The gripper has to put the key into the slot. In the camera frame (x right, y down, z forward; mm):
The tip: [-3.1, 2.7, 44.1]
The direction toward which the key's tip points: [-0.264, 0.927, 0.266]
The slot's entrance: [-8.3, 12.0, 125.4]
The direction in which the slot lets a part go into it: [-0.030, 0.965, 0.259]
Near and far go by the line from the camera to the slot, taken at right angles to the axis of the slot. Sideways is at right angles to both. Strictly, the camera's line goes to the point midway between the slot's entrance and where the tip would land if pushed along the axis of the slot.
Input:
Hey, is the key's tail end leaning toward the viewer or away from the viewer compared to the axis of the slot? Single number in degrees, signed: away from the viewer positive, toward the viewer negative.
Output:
-1.8
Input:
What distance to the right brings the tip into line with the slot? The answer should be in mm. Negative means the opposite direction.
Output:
0.4
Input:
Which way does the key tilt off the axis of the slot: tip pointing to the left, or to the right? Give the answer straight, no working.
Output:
Left
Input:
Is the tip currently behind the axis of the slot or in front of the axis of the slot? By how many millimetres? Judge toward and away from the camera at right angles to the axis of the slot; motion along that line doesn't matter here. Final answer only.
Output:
76.2 mm in front
